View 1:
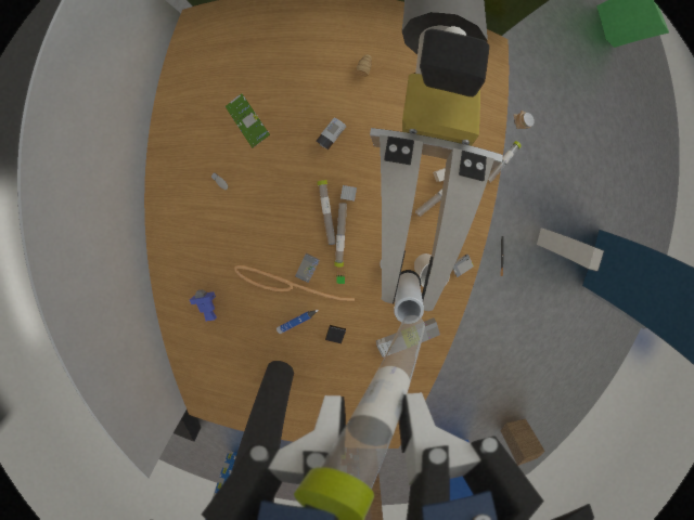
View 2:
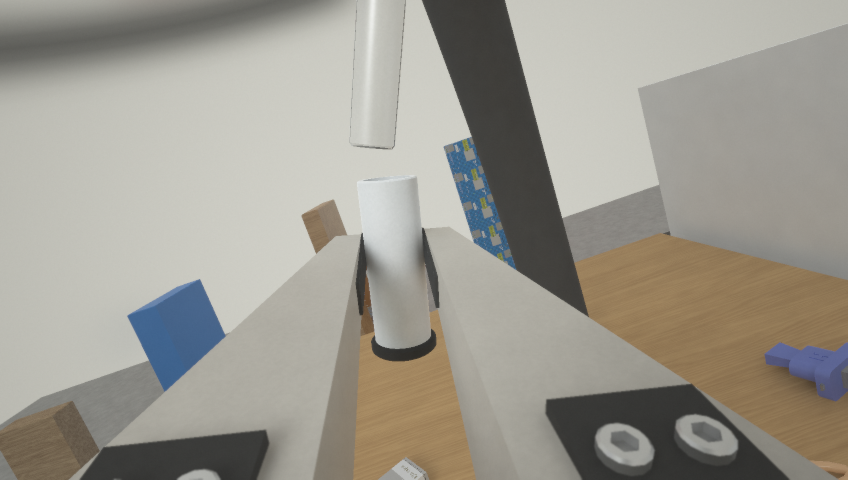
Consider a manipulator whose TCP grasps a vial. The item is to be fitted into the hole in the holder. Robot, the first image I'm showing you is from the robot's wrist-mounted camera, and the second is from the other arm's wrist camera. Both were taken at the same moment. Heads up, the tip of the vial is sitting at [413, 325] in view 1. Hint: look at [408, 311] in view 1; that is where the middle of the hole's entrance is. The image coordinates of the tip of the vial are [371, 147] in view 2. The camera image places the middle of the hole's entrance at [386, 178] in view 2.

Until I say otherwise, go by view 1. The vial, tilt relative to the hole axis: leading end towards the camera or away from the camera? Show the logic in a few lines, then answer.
Leading end at [413, 325]
50 mm back along its center line: [394, 374]
If it were straight, that would be at [414, 383]
The difference has a component of 9.0 px towards the camera
At about 1.84 px/mm, that's 9.0 / 1.84 = 4.9 mm
Its tail end leans asin(4.9 / 50) = 6° that way, so its leading end points away from the camera
=> Away
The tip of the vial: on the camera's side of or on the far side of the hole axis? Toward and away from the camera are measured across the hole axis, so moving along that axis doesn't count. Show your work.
View 1: leading end at [413, 325], hole at [408, 311]
View 2: leading end at [371, 147], hole at [386, 178]
Let g be the gap along the axis, d the offset away from view 1's camera, and s the offset to the right in view 1
s ≈ 2.2 mm
In view 1 it looks 8.6 mm out along the axis: 0.43 g + 0.9 d - 0.02 s = 8.6
In view 2 it looks 9.6 mm out along the axis: 1.0 g + 0.06 d - 0.02 s = 9.6
Solving: g = 9.3 mm, d = 5.1 mm
=> Far side
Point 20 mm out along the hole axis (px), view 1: [409, 327]
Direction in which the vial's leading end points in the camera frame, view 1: [0.38, -0.15, 0.91]
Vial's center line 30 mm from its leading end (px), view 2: [378, 39]
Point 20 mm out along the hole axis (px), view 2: [379, 108]
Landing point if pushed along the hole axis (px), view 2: [375, 178]
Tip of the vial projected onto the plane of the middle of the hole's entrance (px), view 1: [412, 318]
